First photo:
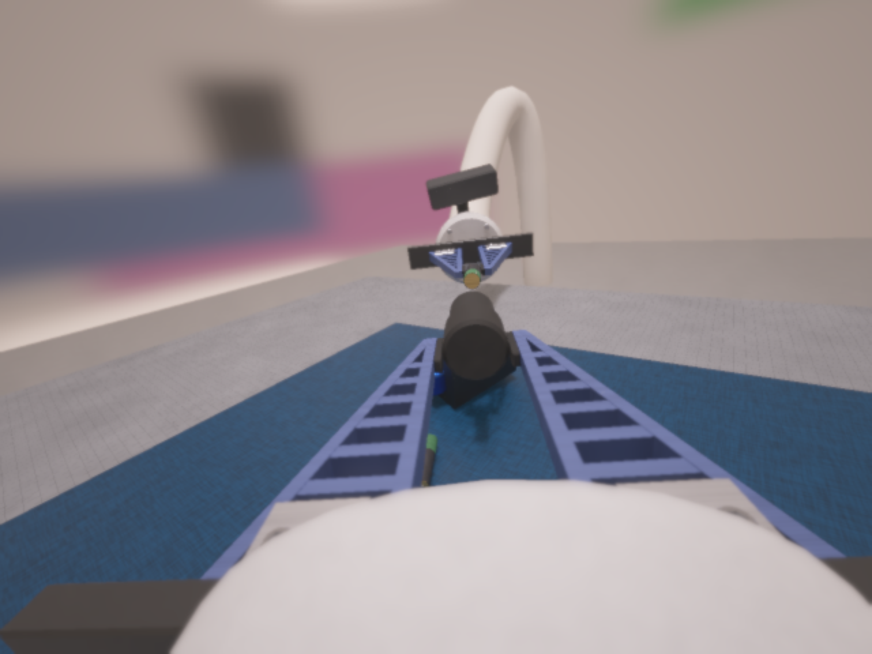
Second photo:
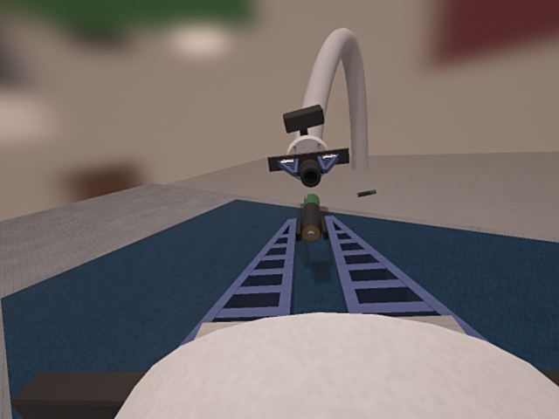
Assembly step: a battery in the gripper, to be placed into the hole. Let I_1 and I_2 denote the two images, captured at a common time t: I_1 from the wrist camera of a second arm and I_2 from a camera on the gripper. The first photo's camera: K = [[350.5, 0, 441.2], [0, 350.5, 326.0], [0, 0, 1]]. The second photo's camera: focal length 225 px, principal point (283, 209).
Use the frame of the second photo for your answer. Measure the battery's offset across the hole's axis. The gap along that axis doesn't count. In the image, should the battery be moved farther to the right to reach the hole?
Yes
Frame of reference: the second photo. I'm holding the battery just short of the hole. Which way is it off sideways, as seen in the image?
Left.
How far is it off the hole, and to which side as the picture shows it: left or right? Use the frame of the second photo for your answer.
1.6 mm to the left
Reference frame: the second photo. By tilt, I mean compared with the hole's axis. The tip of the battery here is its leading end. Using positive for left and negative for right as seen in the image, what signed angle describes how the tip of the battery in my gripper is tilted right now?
-2°
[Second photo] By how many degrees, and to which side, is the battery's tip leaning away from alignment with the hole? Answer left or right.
2 degrees, right
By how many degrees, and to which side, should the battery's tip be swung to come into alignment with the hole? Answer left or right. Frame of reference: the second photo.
2 degrees, left
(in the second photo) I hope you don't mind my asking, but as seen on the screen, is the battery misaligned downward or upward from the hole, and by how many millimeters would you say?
Downward, 2.0 mm
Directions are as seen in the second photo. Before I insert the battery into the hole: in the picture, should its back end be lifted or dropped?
Lifted
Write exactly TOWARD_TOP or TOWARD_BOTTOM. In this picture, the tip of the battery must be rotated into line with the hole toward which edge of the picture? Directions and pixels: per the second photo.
TOWARD_BOTTOM
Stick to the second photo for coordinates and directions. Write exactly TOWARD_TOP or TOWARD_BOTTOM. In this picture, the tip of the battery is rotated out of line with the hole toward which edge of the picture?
TOWARD_TOP
